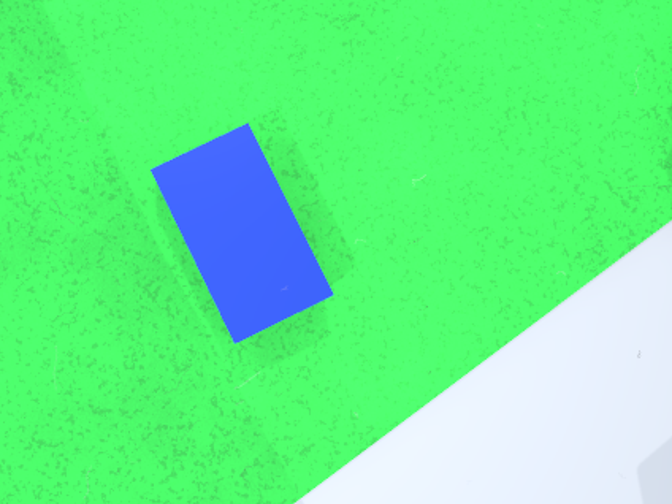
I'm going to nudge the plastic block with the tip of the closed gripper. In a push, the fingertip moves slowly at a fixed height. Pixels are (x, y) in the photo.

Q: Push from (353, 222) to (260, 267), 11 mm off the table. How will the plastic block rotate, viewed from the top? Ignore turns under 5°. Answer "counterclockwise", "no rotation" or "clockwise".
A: clockwise
